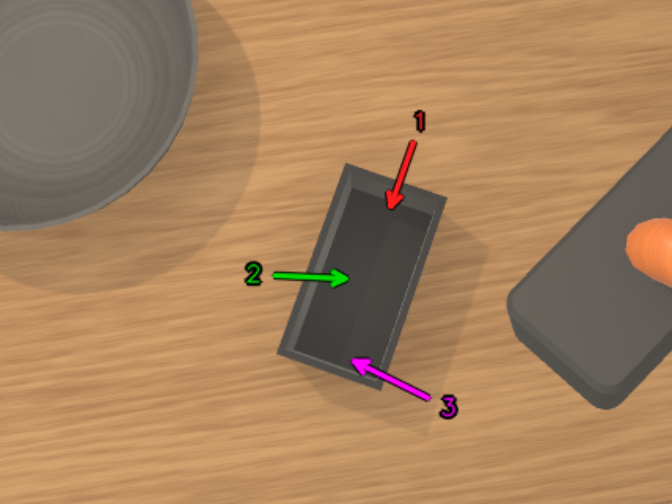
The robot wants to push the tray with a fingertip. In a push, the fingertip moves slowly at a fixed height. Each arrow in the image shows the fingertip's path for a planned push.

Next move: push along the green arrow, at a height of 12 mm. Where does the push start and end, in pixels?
From (274, 275) to (345, 278)

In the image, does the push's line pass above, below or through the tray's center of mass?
Through it

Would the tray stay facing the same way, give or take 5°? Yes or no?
Yes
